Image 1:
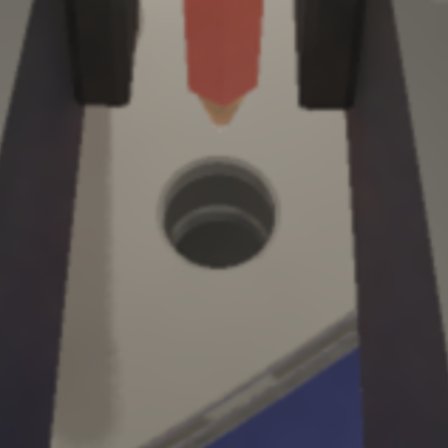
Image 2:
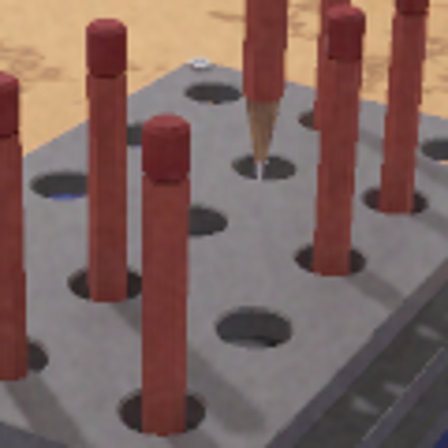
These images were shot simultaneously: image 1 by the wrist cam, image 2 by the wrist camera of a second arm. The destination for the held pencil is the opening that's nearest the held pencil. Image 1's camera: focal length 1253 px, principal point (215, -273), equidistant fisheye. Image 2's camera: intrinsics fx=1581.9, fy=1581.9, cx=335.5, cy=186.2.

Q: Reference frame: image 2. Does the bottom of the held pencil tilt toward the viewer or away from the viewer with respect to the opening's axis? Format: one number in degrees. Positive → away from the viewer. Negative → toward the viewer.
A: 0
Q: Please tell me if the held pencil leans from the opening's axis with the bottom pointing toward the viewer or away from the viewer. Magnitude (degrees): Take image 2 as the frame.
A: 0 degrees
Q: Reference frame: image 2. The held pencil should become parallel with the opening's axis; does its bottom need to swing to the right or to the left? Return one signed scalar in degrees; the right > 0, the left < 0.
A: 0
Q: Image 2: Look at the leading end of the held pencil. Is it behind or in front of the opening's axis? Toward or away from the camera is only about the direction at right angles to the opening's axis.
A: behind
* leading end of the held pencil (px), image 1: (221, 129)
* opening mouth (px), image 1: (218, 213)
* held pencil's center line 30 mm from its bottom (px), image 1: (221, 18)
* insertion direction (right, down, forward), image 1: [0.00, 0.62, 0.79]
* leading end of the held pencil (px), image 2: (259, 181)
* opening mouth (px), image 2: (254, 326)
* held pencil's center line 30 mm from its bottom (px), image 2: (265, 32)
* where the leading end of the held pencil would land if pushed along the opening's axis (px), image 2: (253, 324)
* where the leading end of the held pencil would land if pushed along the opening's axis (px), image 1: (220, 206)
